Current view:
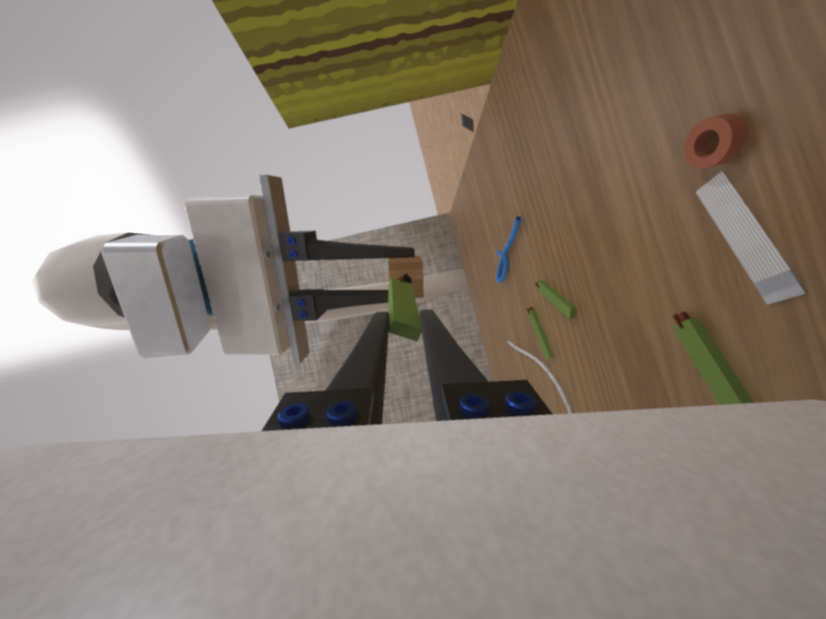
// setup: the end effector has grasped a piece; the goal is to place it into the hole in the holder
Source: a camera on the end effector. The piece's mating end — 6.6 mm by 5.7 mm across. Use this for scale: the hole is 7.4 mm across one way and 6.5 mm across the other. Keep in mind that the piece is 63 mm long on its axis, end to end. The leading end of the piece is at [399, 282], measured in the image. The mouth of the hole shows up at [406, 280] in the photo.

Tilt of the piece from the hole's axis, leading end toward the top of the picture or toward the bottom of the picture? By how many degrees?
up, 3 degrees
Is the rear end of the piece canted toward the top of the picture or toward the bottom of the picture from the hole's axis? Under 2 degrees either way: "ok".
down
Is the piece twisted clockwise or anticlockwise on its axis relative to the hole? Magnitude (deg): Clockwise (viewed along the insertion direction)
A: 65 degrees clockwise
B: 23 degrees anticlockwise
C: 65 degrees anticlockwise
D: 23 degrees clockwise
D
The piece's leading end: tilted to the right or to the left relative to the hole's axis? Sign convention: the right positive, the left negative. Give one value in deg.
-2
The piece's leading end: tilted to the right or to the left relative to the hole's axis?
left
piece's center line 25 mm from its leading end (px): [401, 297]
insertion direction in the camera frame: [-0.04, -0.32, 0.95]
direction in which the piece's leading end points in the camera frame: [-0.08, -0.37, 0.92]
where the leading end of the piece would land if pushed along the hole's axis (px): [399, 280]
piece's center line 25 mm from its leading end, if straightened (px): [399, 294]
